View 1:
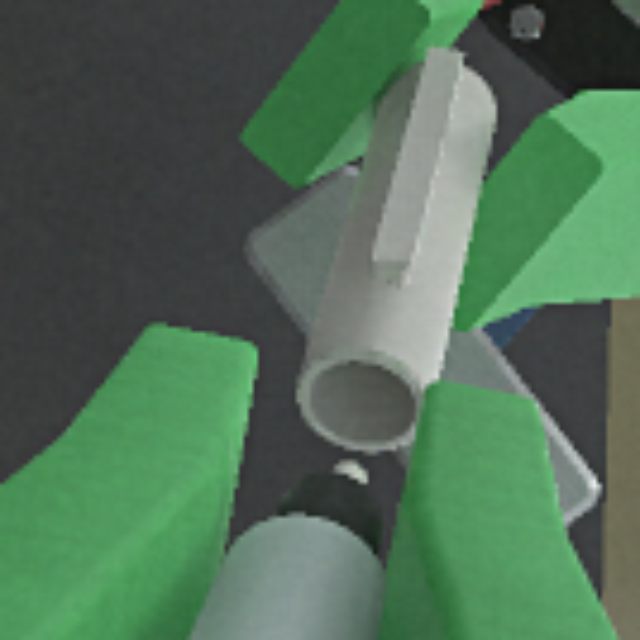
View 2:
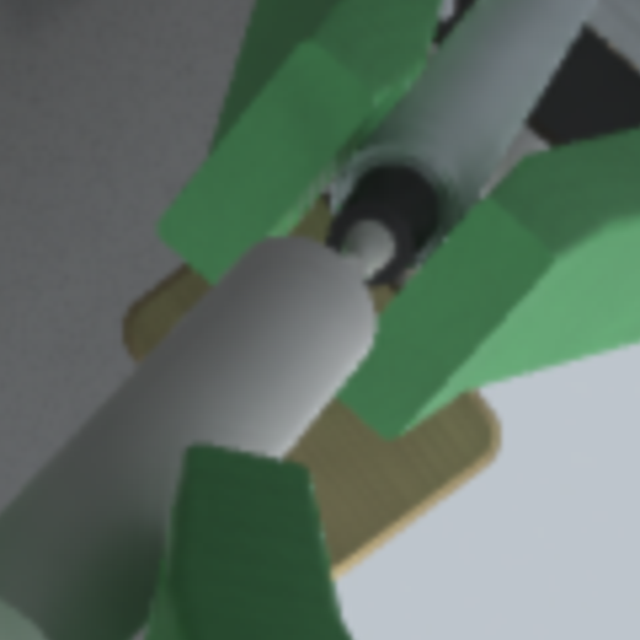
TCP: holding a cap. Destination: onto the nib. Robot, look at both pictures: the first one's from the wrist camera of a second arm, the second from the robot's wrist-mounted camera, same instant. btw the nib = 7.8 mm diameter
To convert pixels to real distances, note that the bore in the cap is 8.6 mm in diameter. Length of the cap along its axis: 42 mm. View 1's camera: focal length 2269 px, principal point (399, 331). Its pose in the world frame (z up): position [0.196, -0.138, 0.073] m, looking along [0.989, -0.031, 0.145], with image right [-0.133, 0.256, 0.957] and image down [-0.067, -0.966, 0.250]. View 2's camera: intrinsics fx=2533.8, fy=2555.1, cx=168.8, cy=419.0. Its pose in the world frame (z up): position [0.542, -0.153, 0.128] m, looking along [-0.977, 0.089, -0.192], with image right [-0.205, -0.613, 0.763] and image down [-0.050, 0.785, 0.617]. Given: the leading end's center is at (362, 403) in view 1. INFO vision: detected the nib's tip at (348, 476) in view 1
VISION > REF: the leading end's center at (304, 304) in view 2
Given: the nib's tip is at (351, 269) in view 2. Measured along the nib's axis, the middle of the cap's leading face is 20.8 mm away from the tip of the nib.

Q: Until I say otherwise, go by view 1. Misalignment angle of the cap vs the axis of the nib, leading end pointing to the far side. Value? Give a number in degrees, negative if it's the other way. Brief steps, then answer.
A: Leading end at (362, 403)
30 mm back along its center line: (419, 185)
If it were straight, that would be at (416, 267)
The difference has a component of 83.0 px to the near side
At about 10.33 px/mm, that's 83.0 / 10.33 = 8.0 mm
Its back end leans asin(8.0 / 30) = 15° that way, so its leading end points to the far side
Answer: 15
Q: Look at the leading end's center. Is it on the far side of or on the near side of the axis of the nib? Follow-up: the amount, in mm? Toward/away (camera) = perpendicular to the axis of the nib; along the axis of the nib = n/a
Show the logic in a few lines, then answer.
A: Leading end at (362, 403), nib at (348, 476)
Gap along the axis ≈ 20.8 mm
Pushed straight on, it lands at (314, 524)
Its miss has a component of 57.2 px to the far side
Scale that way ≈ 12.53 px/mm
Offset = 57.2 / 12.53 = 4.6 mm
Answer: Far side, 4.6 mm
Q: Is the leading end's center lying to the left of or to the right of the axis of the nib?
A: Left
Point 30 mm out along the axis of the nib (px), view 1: (410, 314)
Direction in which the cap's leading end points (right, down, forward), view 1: [-0.15, 0.62, -0.77]
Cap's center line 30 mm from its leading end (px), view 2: (92, 546)
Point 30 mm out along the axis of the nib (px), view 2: (252, 412)
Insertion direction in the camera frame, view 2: [0.28, -0.36, 0.89]
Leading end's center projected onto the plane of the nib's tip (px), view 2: (369, 214)
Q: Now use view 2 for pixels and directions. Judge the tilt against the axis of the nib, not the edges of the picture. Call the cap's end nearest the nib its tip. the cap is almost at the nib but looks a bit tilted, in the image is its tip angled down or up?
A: its tip is angled up.
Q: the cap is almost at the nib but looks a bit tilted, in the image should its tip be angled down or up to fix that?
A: its tip should be angled down.
